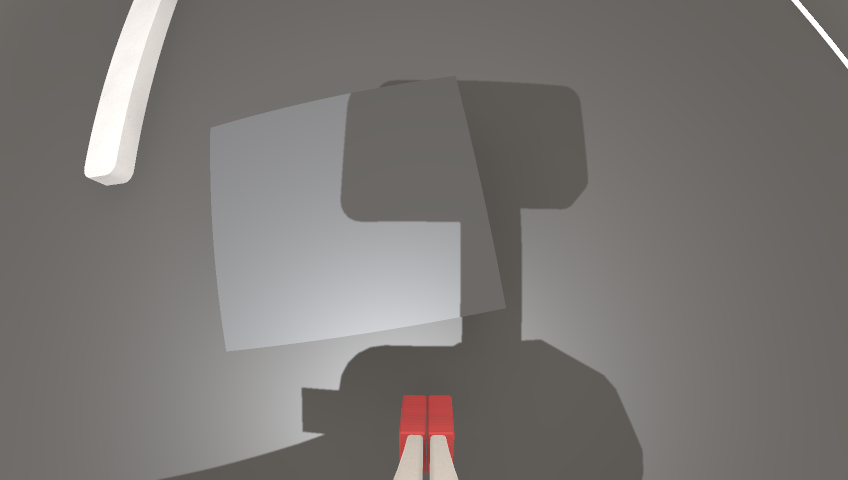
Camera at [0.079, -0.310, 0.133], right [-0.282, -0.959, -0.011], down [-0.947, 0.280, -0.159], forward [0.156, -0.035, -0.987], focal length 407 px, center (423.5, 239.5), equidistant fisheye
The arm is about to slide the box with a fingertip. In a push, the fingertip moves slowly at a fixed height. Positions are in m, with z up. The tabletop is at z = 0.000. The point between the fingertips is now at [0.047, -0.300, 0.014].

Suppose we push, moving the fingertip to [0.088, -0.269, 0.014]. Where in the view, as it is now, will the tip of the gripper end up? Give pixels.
[289, 310]

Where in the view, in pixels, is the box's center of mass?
[350, 219]

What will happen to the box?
It slides, and turns clockwise by about 20° (seen from above).

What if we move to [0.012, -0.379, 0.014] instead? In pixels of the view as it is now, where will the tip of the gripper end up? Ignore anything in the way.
[678, 425]

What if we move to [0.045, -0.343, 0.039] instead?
[597, 393]
